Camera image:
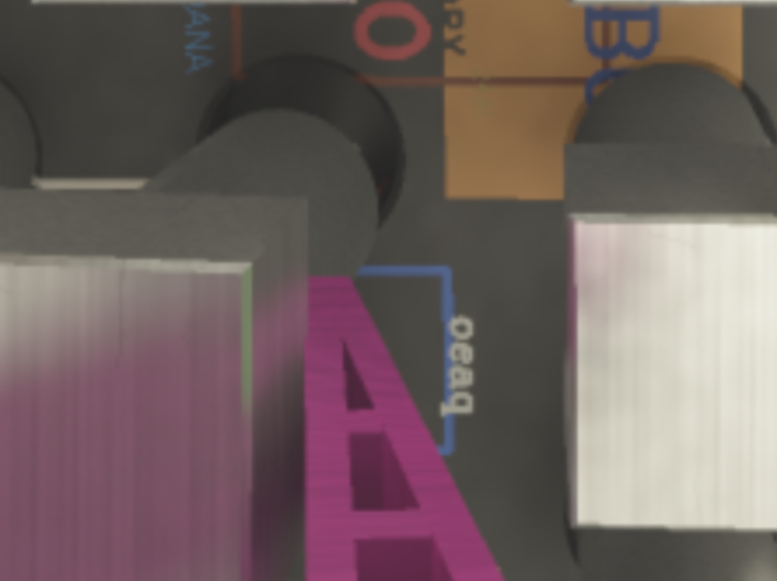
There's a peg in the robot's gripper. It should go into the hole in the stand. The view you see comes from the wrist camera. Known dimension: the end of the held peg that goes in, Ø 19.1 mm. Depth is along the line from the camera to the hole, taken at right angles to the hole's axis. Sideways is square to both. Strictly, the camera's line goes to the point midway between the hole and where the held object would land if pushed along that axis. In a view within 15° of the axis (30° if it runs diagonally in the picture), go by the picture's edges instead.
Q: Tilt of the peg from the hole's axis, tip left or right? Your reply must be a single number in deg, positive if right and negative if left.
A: 5
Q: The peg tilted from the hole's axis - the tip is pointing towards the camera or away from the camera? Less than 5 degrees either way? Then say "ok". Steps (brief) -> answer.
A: If it were straight, the peg would be seen about 19° from end-on
It's seen about 16° from end-on
Its rear end leans 19 - 16 = 3° towards the camera, so its tip points away from the camera
Answer: ok
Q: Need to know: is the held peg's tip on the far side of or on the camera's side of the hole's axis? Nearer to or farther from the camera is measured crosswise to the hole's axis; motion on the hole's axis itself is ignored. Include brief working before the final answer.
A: Tip at [279, 208], hole at [299, 158]
Gap along the axis ≈ 10.0 mm
Pushed straight in, it lands at [293, 179]
Its miss has a component of 21.4 px away from the camera
Scale that way ≈ 9.54 px/mm
Offset = 21.4 / 9.54 = 2.2 mm
Answer: Far side
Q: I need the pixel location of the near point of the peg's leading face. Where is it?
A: [321, 120]
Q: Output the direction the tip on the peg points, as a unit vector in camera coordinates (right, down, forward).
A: [0.13, 0.00, 0.99]
